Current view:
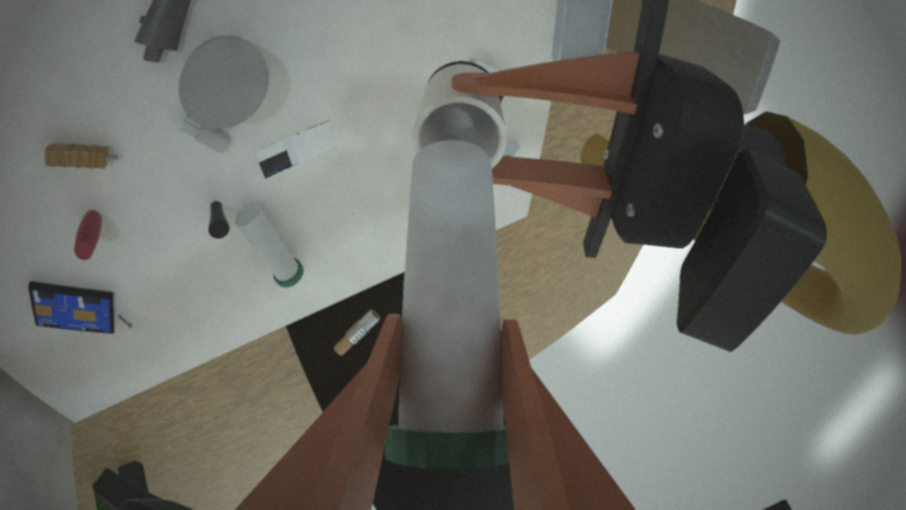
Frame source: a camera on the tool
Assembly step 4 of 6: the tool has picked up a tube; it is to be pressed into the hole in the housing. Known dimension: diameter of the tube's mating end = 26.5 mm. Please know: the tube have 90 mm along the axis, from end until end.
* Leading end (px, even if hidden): (451, 164)
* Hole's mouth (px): (459, 140)
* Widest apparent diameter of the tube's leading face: 71 px
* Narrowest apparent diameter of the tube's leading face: 44 px
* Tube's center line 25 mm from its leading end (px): (451, 229)
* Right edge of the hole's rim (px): (499, 143)
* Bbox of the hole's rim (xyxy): [419, 103, 499, 173]
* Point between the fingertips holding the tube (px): (451, 333)
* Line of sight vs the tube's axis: 51.0°
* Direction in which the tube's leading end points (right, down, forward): [0.00, -0.91, 0.41]
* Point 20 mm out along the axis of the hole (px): (457, 170)
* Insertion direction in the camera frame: [0.04, -0.72, 0.69]
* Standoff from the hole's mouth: 11 mm
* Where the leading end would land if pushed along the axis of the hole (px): (453, 148)
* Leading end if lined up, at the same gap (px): (458, 155)
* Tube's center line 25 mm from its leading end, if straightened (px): (448, 211)
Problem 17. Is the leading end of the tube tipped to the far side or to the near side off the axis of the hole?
Near side
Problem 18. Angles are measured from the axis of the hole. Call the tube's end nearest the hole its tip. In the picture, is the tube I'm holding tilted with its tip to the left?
Yes
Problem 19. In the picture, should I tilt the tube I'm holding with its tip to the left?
No
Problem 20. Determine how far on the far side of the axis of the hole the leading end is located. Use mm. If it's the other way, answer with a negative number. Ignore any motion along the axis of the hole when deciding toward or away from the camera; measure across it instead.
+4
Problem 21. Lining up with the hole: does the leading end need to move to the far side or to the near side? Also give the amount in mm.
4 mm to the near side
